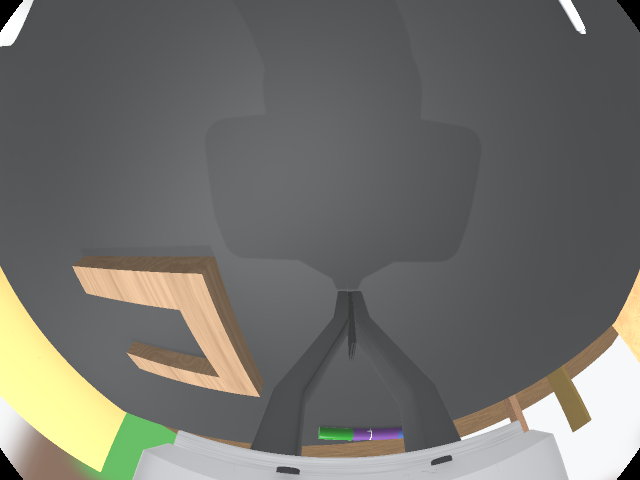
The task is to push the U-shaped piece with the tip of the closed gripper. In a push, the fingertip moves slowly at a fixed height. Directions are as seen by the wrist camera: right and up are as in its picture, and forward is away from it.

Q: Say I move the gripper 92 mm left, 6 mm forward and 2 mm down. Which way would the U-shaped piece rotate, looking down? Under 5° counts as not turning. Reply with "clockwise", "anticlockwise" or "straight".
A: anticlockwise

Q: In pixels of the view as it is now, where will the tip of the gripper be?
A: (180, 294)

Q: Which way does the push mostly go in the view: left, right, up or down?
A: left

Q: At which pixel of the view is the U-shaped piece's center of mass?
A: (172, 335)

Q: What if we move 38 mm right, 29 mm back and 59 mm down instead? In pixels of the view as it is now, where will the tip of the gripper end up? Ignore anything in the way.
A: (429, 426)

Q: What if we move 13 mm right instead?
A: (375, 300)

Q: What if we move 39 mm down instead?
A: (346, 371)

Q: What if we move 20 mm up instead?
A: (349, 258)
